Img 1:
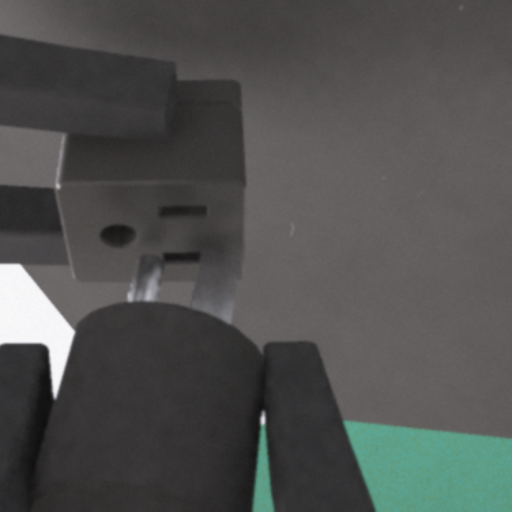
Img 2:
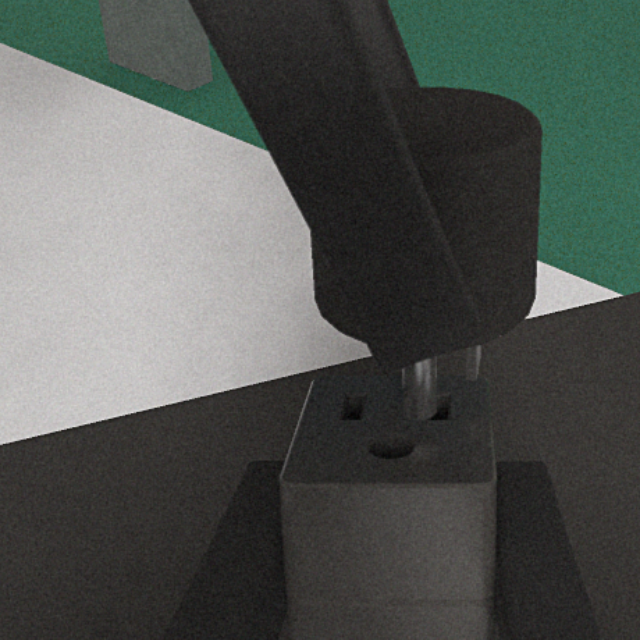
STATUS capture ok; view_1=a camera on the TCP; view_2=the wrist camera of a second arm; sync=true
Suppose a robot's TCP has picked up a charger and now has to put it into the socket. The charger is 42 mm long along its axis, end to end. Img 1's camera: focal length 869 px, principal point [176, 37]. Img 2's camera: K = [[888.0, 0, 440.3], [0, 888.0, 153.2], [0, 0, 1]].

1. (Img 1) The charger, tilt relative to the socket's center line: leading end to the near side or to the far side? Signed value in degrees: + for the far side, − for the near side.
-1

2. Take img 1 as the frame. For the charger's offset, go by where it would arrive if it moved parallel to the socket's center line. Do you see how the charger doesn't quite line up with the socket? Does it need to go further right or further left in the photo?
It needs to go further left.

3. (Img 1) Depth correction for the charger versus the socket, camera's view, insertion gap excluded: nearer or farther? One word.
nearer

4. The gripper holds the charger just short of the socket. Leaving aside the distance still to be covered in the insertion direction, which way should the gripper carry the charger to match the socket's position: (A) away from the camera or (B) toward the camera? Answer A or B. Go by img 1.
B

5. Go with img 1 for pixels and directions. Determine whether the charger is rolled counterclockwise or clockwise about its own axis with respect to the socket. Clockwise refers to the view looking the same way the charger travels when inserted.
clockwise

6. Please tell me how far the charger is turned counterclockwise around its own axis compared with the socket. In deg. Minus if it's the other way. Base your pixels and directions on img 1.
-8

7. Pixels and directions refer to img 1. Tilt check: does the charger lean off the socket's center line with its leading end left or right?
right

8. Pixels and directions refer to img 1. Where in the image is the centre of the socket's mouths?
[154, 236]

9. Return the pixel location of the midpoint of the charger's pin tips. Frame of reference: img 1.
[185, 267]

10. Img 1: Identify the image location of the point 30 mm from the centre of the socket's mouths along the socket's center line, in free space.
[146, 413]

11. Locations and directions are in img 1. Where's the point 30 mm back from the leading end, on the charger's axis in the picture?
[151, 447]

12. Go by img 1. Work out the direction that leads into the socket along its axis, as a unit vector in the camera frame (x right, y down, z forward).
[0.02, -0.66, 0.75]

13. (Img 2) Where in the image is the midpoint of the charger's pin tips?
[427, 386]

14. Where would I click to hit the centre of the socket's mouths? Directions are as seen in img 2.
[394, 423]

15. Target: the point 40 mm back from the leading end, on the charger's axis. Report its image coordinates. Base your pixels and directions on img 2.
[423, 132]

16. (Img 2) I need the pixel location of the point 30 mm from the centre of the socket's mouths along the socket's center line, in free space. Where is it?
[390, 221]

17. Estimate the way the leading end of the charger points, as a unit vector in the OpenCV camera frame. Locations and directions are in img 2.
[0.00, 0.93, 0.37]

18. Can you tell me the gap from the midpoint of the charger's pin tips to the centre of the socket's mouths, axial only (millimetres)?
3.1 mm

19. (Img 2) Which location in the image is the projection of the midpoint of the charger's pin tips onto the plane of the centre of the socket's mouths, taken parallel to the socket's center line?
[427, 405]

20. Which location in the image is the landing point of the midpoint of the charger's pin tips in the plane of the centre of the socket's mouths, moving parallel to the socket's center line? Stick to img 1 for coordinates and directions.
[186, 251]

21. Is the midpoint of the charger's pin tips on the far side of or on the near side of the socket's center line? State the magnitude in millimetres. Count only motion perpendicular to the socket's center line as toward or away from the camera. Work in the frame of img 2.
far side, 4.9 mm

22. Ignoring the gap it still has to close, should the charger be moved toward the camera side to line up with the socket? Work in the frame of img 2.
Yes

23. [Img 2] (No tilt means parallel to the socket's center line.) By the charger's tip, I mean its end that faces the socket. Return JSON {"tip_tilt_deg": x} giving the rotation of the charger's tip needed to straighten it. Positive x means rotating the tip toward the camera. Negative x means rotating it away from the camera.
{"tip_tilt_deg": 9}

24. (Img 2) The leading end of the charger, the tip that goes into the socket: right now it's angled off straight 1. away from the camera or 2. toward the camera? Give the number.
1
